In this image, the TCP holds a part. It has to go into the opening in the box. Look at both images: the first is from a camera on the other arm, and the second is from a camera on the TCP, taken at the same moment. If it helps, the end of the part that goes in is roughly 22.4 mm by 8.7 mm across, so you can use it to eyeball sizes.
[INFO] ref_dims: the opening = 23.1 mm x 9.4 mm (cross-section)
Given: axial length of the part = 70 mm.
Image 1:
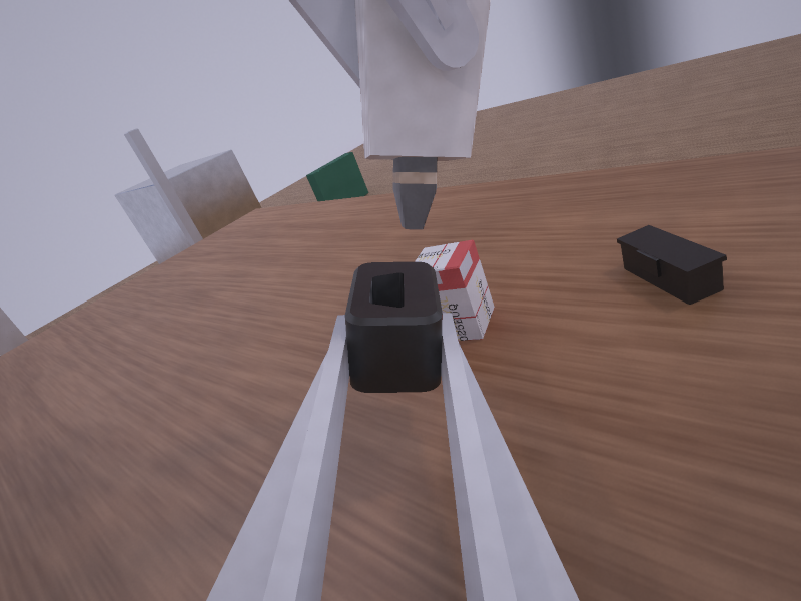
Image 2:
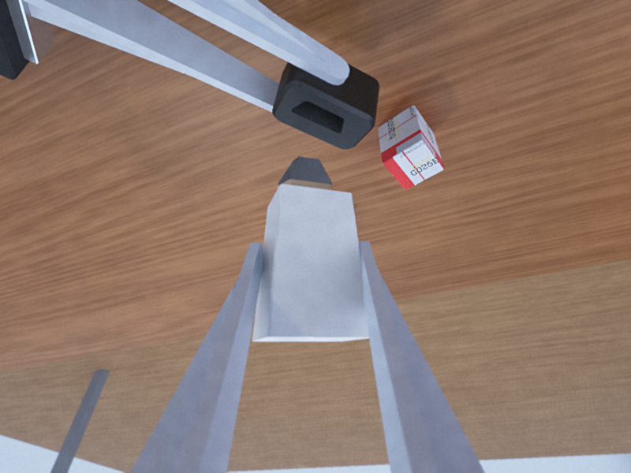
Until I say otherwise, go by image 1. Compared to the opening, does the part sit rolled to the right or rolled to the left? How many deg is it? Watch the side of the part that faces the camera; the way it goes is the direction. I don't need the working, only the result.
right, 7 degrees
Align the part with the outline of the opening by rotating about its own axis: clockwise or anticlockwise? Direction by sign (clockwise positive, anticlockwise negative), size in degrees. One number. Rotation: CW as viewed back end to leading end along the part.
7
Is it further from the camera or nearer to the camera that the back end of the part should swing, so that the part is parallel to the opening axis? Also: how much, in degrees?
nearer, 12 degrees
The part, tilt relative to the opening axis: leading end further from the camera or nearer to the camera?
nearer
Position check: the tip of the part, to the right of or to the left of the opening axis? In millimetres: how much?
right, 7.0 mm
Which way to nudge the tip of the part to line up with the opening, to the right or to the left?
left
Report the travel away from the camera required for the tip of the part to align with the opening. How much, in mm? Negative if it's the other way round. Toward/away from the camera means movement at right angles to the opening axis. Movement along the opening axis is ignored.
-0.6
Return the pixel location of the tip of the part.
(411, 227)
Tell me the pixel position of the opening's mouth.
(387, 289)
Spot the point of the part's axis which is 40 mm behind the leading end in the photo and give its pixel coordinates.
(415, 64)
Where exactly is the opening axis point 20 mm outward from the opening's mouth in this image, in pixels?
(384, 220)
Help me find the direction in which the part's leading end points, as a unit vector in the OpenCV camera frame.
[-0.02, 0.97, 0.25]
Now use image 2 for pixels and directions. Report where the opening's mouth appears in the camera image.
(320, 116)
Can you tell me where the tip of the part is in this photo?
(307, 160)
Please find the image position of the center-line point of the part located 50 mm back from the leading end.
(308, 282)
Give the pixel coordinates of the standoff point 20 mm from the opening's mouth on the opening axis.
(312, 156)
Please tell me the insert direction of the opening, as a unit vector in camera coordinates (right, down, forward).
[0.16, -0.90, 0.41]
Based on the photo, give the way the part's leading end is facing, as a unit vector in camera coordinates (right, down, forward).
[-0.01, -0.95, 0.31]
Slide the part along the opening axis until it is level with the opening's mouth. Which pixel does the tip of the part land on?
(314, 126)
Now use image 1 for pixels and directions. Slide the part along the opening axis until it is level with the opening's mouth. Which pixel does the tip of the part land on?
(412, 287)
